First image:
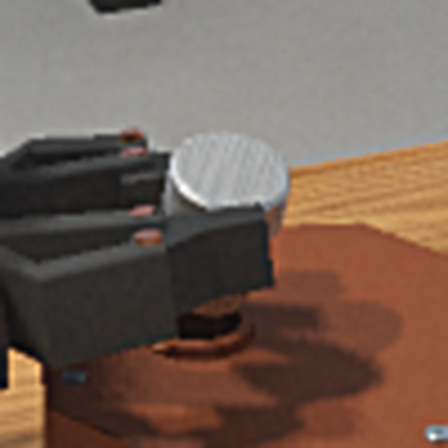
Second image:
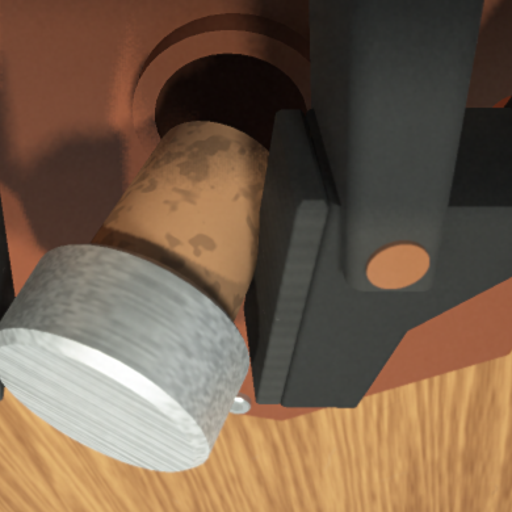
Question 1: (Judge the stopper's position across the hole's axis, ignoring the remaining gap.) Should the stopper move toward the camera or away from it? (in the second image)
toward
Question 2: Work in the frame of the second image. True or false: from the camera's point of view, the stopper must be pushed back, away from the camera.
False
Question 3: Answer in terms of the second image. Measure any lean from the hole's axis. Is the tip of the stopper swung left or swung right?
It's swung right.
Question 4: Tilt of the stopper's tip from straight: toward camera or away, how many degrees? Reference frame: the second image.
Toward, 9°
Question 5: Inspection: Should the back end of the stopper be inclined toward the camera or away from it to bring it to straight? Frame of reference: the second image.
The back end should be inclined 9° toward the camera.
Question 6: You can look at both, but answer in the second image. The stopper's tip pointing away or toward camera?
toward
